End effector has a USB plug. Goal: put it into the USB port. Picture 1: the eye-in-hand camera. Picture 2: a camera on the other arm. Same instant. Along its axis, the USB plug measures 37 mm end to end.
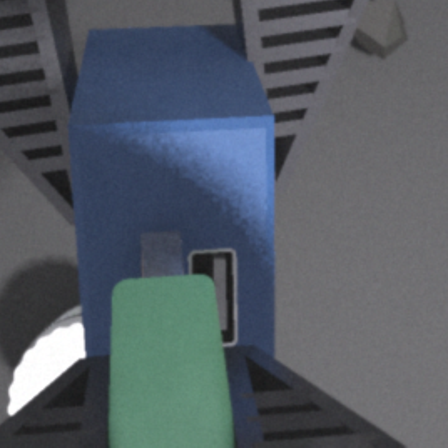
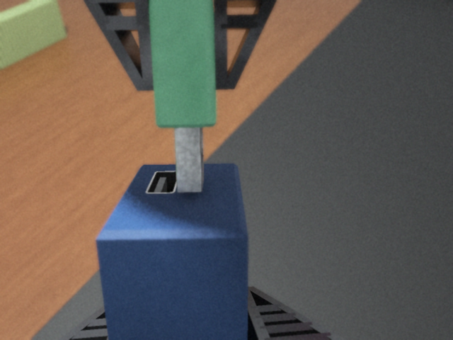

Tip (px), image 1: x=162, y=274
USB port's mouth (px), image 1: x=213, y=298
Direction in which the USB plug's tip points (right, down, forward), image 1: [-0.12, -0.37, 0.92]
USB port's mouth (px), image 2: x=164, y=181
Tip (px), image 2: x=191, y=184
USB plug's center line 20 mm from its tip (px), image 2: x=187, y=78
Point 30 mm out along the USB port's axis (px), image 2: x=154, y=24
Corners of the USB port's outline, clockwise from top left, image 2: x=156, y=172, x=179, y=171, x=172, y=192, x=146, y=193
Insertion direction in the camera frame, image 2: [0.01, 0.95, 0.32]
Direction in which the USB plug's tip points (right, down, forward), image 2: [0.02, 0.97, 0.23]
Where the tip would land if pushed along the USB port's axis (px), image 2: x=191, y=188
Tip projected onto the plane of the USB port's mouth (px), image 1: x=162, y=271
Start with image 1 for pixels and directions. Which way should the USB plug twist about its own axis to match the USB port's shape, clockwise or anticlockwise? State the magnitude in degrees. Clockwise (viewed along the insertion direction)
0°
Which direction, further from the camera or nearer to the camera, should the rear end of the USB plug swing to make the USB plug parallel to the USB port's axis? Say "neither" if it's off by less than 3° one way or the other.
Nearer
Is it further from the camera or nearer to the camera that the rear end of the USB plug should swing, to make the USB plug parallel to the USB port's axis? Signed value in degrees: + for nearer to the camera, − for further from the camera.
6
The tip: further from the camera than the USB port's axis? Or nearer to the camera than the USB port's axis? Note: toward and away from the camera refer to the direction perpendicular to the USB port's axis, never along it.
Nearer
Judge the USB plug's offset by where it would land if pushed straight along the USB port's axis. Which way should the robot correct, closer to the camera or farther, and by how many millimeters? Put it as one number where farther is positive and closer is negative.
+4 mm
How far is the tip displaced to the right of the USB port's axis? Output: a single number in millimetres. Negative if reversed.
-6
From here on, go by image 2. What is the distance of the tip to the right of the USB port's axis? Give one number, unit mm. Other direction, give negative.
5
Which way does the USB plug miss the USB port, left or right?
right
